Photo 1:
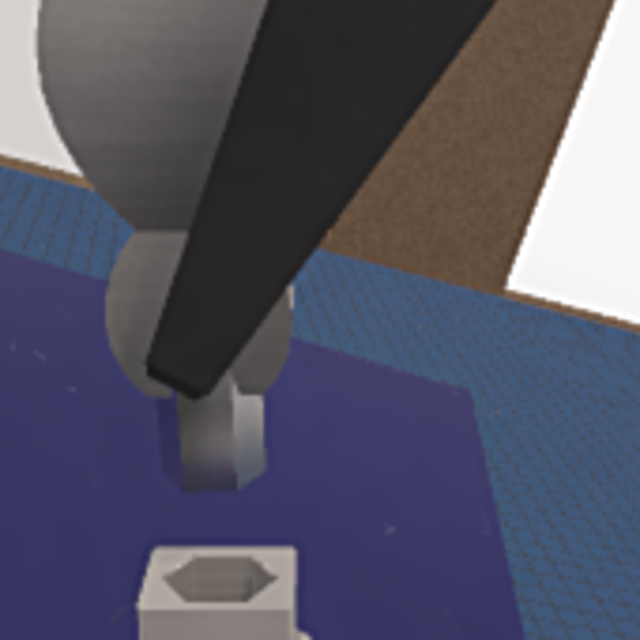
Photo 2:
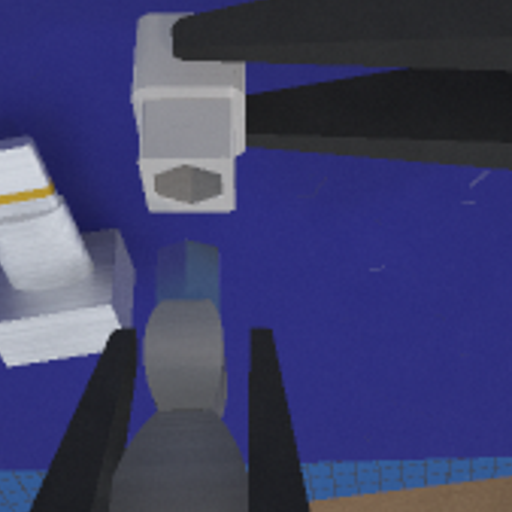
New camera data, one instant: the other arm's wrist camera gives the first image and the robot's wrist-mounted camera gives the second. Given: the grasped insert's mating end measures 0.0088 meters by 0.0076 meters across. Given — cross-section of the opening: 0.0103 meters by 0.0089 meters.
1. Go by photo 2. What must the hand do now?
It's lined up and straight, so slide it straight in.
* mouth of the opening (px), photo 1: [220, 577]
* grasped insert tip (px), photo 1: [214, 474]
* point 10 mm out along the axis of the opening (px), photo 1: [215, 474]
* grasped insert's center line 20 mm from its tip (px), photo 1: [199, 237]
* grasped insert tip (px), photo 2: [189, 254]
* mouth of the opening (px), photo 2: [188, 186]
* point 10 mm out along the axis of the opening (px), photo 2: [186, 253]
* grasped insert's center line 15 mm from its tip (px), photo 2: [187, 369]
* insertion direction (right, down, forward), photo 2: [-0.01, -0.85, 0.52]
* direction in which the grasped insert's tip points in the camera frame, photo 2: [-0.03, -0.86, 0.51]
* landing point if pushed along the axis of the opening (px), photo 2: [191, 186]
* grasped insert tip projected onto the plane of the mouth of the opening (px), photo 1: [218, 578]

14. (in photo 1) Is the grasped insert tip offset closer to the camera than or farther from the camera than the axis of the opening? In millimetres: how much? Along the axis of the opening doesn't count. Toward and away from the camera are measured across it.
0.3 mm closer
